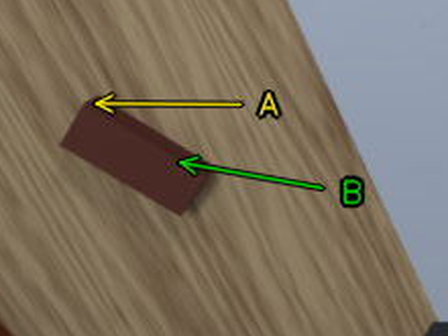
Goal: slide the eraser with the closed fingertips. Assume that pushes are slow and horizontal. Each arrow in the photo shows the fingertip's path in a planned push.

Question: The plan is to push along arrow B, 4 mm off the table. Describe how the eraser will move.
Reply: It slides along with almost no turn.
